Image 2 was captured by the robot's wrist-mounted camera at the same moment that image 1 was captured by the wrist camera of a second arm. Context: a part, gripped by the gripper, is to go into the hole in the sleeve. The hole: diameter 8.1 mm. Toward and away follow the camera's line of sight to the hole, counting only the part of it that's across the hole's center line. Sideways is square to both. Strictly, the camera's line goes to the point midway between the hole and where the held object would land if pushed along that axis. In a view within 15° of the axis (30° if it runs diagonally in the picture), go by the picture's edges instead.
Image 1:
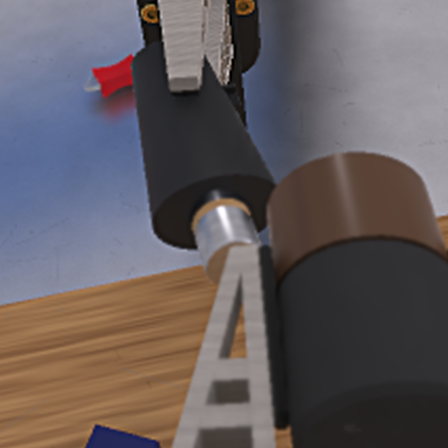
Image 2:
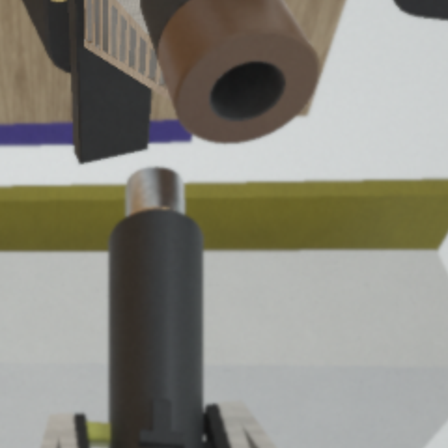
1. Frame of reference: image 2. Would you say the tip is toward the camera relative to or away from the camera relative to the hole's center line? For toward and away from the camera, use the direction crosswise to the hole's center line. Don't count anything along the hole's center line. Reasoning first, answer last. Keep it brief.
Image 2: tip at [154, 182], hole at [246, 92]
Image 1: tip at [235, 265], hole at [346, 205]
Let g be the gap along the axis, d the offset away from image 2's camera, and s the offset to the right in image 2
s ≈ -13.4 mm
In image 2 it looks 5.5 mm out along the axis: 0.66 g + 0.74 d + 0.09 s = 5.5
In image 1 it looks -13.4 mm across the axis (right is positive): -0.88 d + 0.47 s = -13.4
Solving: g = 1.1 mm, d = 8.1 mm
Answer: away
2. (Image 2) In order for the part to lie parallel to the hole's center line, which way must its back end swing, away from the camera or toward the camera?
toward
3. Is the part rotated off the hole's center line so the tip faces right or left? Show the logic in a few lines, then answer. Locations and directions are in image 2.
Tip at [154, 182]
30 mm back along its center line: [155, 416]
If it were straight, that would be at [213, 393]
The difference has a component of 67.3 px left
At about 9.97 px/mm, that's 67.3 / 9.97 = 6.8 mm
Its back end leans asin(6.8 / 30) = 13° that way, so its tip points right
Answer: right
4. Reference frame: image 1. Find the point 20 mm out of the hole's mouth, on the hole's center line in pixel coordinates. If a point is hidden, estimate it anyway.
[319, 78]
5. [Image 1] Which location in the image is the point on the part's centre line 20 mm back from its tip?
[201, 162]
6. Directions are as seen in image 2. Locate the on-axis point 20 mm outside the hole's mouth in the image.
[305, 218]
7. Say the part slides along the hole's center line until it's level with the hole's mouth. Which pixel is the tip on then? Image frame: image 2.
[153, 176]
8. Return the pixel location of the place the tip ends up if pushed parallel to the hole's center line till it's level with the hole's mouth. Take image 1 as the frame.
[236, 272]
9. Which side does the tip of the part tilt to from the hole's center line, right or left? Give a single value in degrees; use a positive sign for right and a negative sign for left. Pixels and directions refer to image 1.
12
